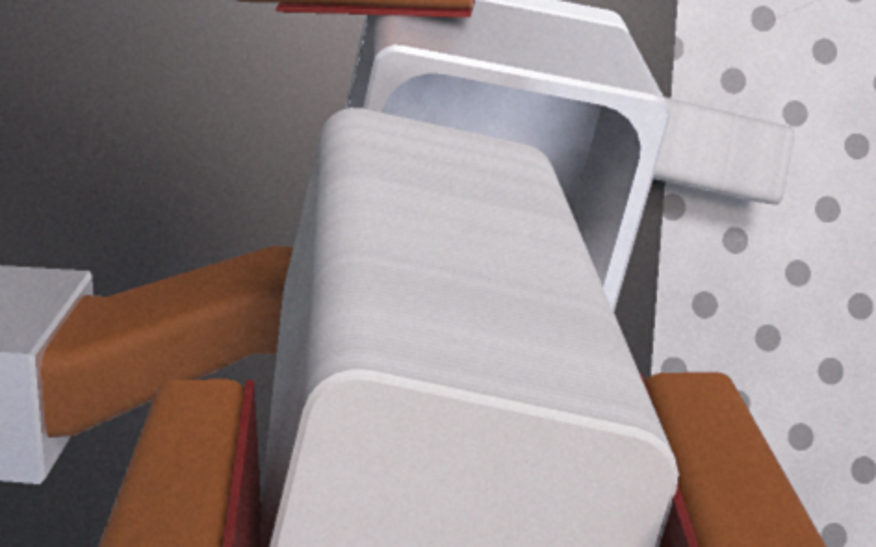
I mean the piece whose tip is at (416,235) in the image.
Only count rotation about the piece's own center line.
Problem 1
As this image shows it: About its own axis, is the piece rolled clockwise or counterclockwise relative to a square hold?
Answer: clockwise
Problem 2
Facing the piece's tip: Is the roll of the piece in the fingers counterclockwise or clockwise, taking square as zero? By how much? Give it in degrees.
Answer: 15° counterclockwise
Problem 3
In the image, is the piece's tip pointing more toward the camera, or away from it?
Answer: away
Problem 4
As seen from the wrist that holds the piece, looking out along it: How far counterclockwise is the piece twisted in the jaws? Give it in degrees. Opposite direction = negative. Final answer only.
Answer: -15
